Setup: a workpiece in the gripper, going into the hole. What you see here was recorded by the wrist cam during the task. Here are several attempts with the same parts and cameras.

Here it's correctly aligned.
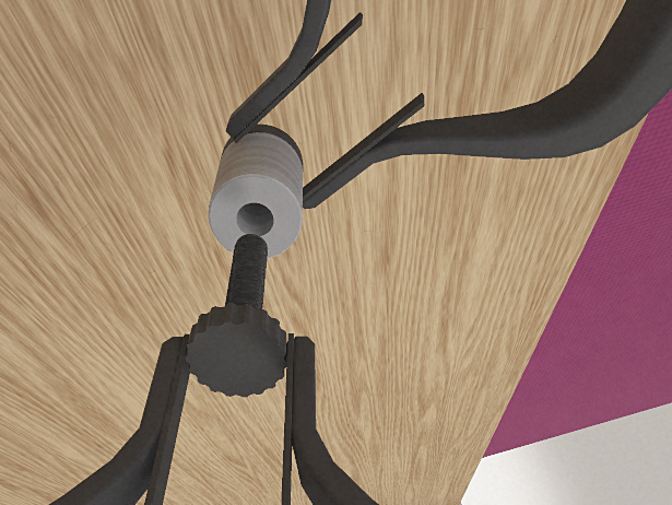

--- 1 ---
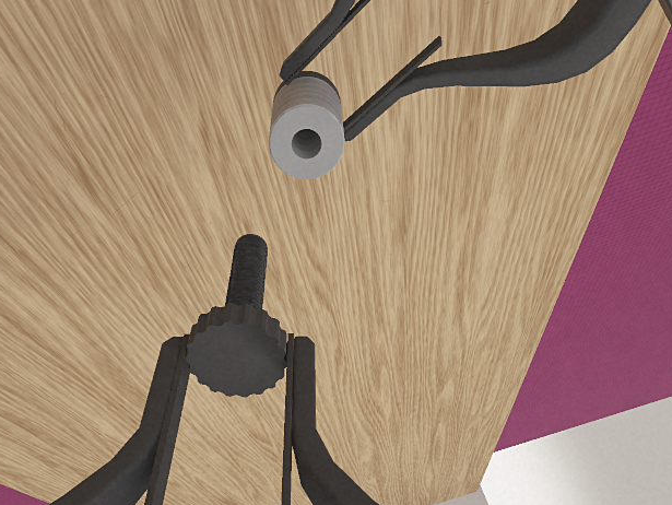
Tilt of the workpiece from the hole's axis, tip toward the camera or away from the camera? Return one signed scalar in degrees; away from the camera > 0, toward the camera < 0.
0
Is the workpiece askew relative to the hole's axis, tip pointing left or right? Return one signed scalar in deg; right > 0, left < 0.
0
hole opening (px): (306, 144)
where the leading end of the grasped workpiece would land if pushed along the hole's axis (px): (265, 140)

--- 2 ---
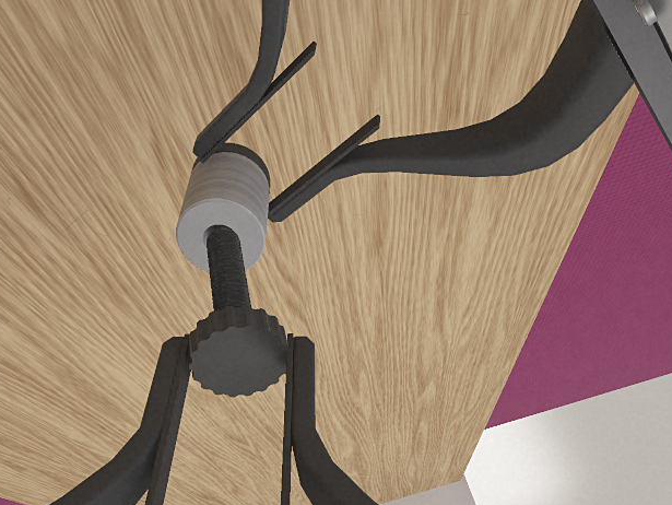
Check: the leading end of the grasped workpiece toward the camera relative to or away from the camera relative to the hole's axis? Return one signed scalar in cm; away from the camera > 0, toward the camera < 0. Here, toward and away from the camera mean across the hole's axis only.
-0.83
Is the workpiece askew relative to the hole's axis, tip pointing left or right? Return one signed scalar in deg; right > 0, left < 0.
-10
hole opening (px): (220, 240)
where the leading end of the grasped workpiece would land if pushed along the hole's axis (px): (229, 204)

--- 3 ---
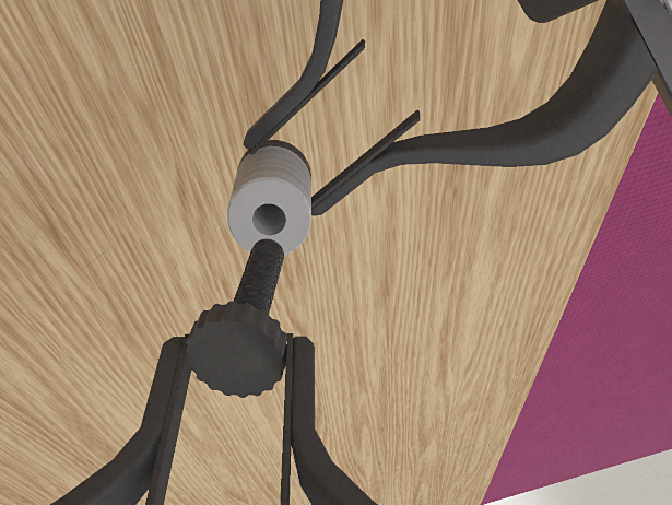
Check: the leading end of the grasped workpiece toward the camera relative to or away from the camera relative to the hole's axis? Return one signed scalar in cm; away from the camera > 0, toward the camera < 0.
-0.38
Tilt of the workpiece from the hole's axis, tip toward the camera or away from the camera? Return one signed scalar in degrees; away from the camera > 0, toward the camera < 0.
-3
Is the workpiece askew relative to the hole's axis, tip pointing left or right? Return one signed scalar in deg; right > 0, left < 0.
+6
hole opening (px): (269, 219)
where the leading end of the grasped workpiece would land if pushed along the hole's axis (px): (273, 203)

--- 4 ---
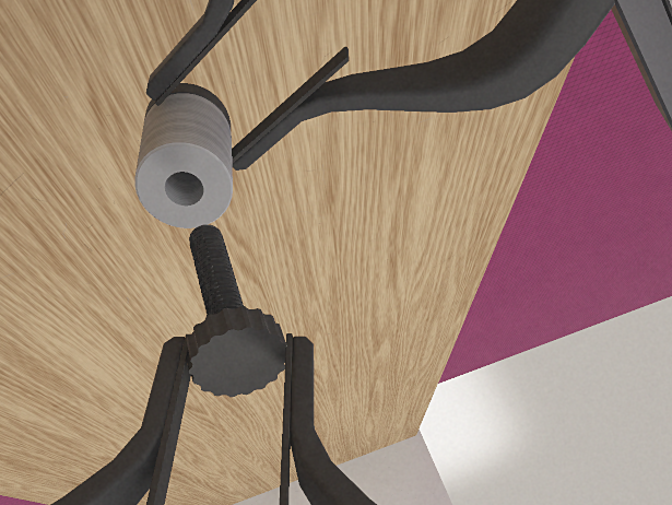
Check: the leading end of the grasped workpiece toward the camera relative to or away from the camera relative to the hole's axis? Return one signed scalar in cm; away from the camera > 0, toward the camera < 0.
+0.09
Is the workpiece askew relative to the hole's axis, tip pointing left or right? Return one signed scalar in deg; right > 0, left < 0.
-10
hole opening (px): (184, 189)
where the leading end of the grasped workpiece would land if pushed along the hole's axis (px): (206, 195)

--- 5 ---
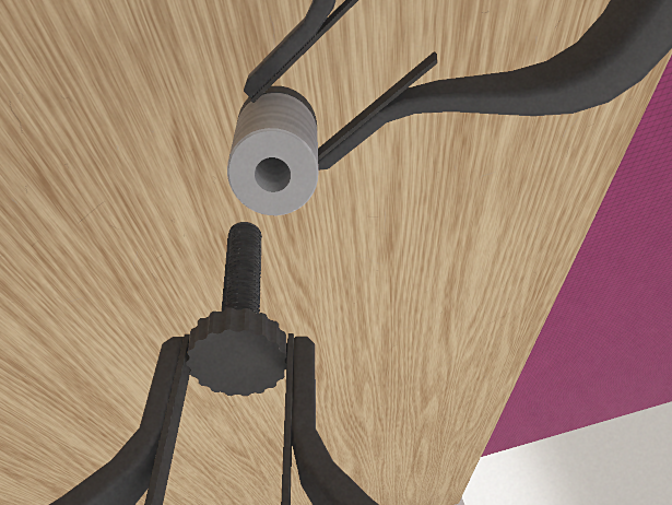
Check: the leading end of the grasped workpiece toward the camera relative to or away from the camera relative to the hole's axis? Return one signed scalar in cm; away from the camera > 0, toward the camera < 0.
+0.24
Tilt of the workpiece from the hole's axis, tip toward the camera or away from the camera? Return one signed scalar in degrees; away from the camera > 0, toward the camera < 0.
-6
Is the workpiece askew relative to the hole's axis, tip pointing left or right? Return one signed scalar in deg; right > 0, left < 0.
-3
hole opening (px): (272, 175)
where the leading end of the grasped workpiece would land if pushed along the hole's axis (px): (252, 183)

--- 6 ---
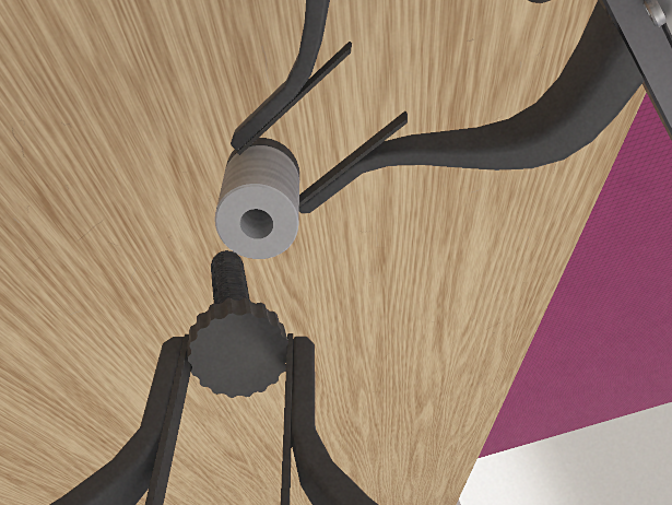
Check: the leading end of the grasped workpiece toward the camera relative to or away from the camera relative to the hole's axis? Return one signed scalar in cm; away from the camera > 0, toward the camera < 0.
-0.34
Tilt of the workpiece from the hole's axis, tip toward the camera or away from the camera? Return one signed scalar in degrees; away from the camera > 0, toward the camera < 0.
+9
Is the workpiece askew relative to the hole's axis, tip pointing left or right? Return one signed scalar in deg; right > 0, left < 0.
-8
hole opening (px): (256, 224)
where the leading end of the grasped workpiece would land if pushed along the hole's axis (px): (237, 205)

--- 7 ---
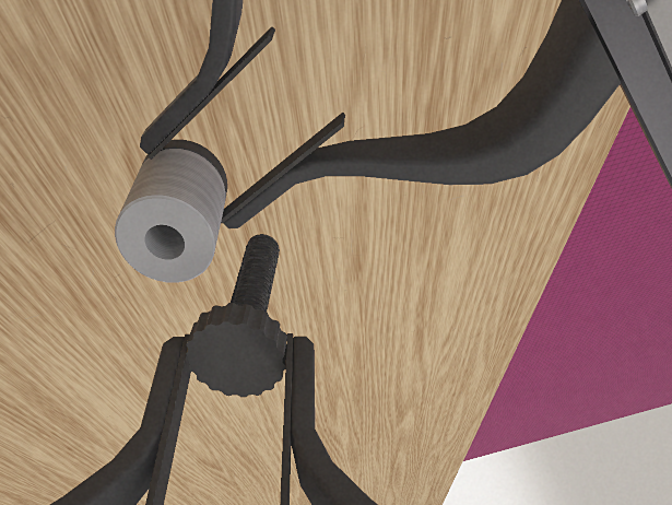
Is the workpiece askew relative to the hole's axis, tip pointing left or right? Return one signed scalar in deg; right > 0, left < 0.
+4
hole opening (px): (164, 242)
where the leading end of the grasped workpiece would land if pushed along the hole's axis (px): (263, 244)
